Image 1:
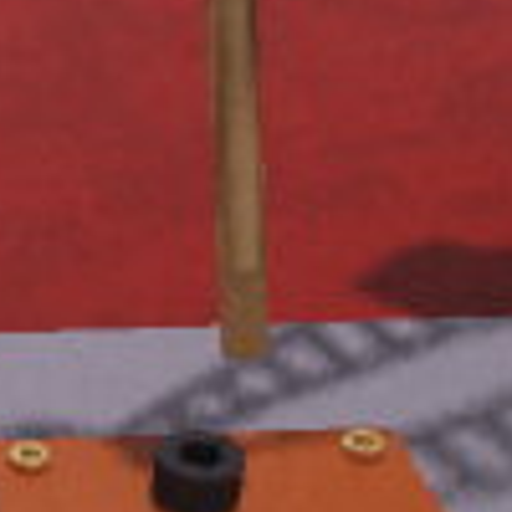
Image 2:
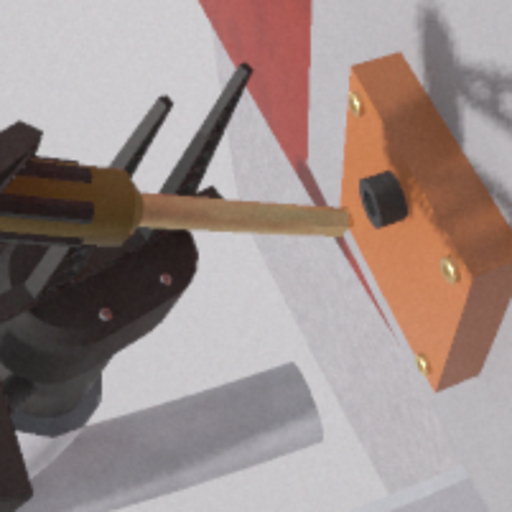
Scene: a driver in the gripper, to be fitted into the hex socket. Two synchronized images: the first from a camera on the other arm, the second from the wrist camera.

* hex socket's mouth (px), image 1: (201, 454)
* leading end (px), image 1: (245, 357)
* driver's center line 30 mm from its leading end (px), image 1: (234, 95)
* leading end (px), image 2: (342, 222)
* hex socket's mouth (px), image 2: (369, 204)
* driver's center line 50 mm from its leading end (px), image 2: (89, 205)
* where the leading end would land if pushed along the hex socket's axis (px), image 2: (384, 207)
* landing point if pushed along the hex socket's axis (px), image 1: (234, 420)
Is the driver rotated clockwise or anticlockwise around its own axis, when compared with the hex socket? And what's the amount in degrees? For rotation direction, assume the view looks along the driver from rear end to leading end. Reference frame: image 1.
Hard to tell from this view: somewhere between 35° clockwise and 12° anticlockwise. I'd look again from closer, or from another side.
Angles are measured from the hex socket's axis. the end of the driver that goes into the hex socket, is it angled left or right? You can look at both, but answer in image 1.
right
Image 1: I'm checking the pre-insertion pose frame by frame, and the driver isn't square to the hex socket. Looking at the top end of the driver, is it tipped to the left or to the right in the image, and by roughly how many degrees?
To the left, about 12°
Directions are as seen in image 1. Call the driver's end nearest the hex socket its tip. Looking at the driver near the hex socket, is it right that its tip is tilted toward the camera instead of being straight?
Yes
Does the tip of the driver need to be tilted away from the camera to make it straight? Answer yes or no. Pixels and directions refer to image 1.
yes
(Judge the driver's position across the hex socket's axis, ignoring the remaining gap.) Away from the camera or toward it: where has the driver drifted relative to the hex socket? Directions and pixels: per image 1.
Away from it
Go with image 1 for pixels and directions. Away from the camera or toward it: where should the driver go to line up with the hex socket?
Toward it
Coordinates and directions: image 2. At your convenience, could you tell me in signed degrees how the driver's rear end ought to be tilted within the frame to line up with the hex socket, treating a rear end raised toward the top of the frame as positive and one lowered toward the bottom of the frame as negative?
-17°
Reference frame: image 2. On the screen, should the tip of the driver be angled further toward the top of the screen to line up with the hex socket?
Yes
